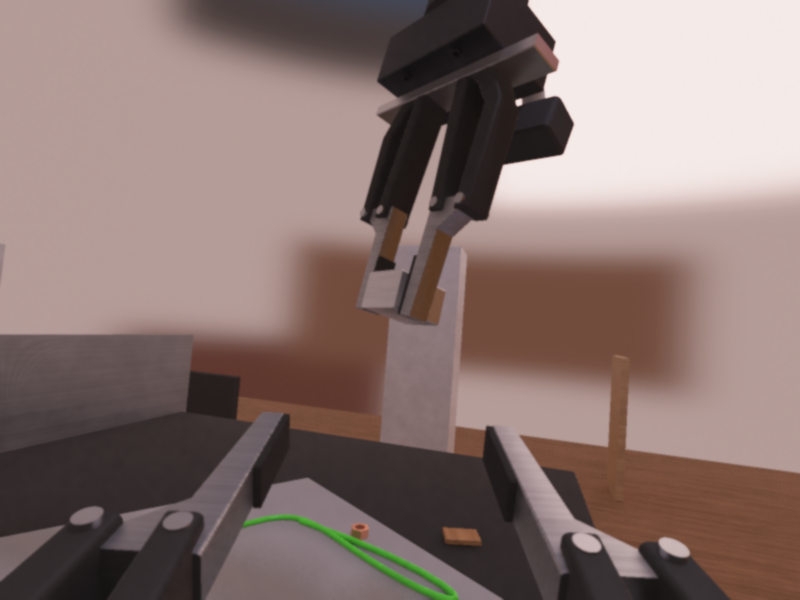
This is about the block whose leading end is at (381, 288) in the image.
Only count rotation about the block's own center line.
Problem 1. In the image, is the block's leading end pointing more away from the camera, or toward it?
Toward
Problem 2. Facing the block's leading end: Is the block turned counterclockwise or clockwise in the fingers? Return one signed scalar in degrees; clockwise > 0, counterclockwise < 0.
-5
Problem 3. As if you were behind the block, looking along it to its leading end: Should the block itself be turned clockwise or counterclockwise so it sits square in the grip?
Counterclockwise
